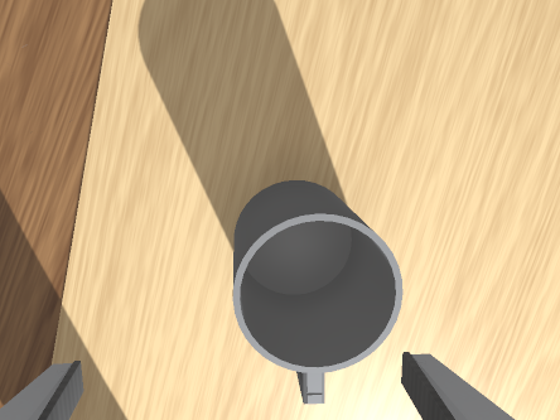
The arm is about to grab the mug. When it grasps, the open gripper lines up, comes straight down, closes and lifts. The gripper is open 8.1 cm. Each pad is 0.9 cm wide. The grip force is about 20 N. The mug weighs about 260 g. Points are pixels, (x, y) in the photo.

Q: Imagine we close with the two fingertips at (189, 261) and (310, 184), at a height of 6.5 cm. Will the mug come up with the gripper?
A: No.
